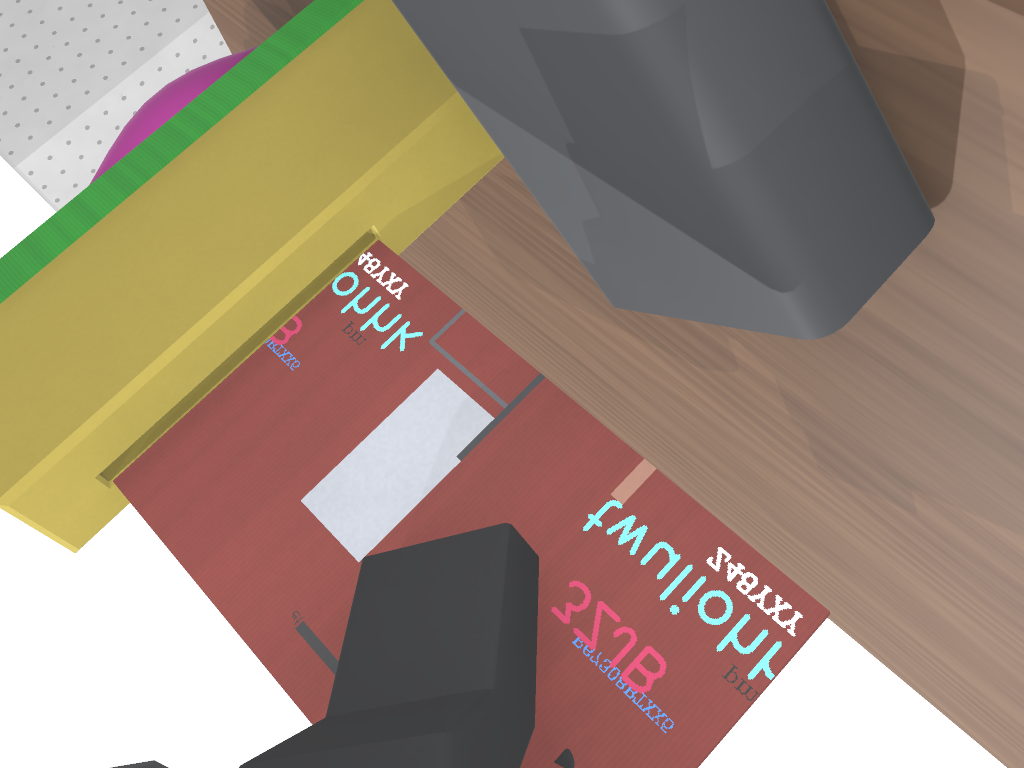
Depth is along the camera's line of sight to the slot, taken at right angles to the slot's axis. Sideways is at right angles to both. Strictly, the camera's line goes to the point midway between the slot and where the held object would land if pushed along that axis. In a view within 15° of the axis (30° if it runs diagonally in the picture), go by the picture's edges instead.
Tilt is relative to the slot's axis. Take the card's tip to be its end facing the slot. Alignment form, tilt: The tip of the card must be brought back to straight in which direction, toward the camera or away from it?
The tip must be brought back 11.8° away from the camera.
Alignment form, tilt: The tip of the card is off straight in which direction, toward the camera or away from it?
The tip is off straight by 11.8° toward the camera.
